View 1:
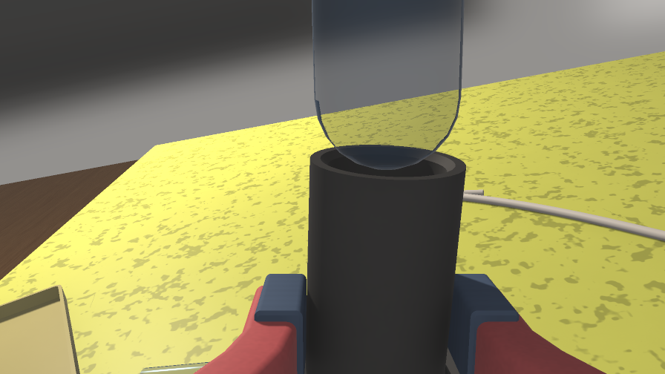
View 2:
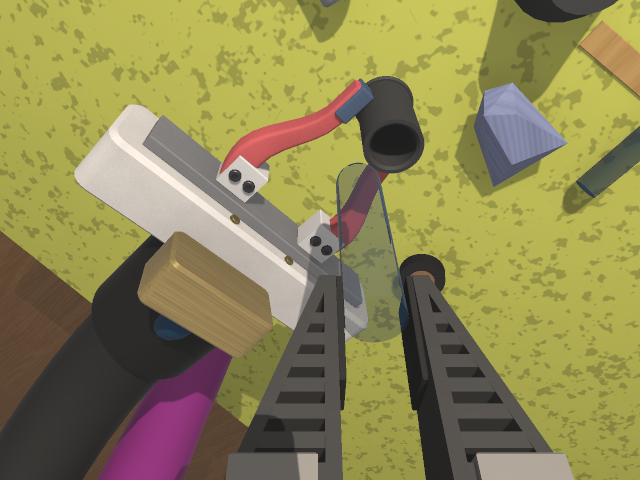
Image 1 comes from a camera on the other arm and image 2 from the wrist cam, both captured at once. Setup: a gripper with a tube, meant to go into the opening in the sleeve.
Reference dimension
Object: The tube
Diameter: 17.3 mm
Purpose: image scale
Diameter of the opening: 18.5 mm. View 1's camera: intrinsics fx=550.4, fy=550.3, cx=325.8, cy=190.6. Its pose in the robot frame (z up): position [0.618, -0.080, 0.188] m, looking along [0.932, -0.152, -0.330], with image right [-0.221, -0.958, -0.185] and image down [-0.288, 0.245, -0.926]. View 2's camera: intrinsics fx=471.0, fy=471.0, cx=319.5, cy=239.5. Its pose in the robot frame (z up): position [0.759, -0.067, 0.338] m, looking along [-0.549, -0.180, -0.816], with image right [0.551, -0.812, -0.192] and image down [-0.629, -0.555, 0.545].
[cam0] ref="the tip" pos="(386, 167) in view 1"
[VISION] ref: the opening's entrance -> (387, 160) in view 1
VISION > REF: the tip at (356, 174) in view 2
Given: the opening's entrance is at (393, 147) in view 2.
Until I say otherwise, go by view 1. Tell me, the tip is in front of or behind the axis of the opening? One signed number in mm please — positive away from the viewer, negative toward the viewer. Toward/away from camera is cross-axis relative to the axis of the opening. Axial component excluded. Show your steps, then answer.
View 1: tip at (386, 167), opening at (387, 160)
View 2: tip at (356, 174), opening at (393, 147)
Let g be the gap along the axis, d the offset away from view 1's camera, and s the offset to the right in view 1
s ≈ 0.0 mm
In view 1 it looks -0.9 mm out along the axis: 0.98 g + 0.22 d = -0.9
In view 2 it looks -16.5 mm across the axis (right is positive): 0.94 d + 0.33 s = -16.5
Solving: g = 3.0 mm, d = -17.6 mm
=> -17.6

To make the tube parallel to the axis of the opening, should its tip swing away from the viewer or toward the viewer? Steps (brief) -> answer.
Tip at (386, 167)
10 mm back along its center line: (386, 84)
If it were straight, that would be at (391, 84)
The difference has a component of 0.3 px away from the viewer
At about 0.74 px/mm, that's 0.3 / 0.74 = 0.4 mm
Its rear end leans asin(0.4 / 10) = 2° that way, so its tip points toward the viewer
=> away

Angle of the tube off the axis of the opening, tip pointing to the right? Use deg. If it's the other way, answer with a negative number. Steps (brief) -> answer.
Tip at (386, 167)
10 mm back along its center line: (386, 84)
If it were straight, that would be at (391, 84)
The difference has a component of 5.0 px to the left
At about 8.5 px/mm, that's 5.0 / 8.5 = 0.6 mm
Its rear end leans asin(0.6 / 10) = 3° that way, so its tip points to the right
=> 3
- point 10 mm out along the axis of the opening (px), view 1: (391, 94)
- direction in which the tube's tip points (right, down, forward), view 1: [0.02, 0.97, 0.23]
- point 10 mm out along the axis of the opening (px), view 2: (396, 160)
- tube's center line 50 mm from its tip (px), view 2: (366, 250)
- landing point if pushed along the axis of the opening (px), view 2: (356, 170)
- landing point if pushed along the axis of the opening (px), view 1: (385, 190)
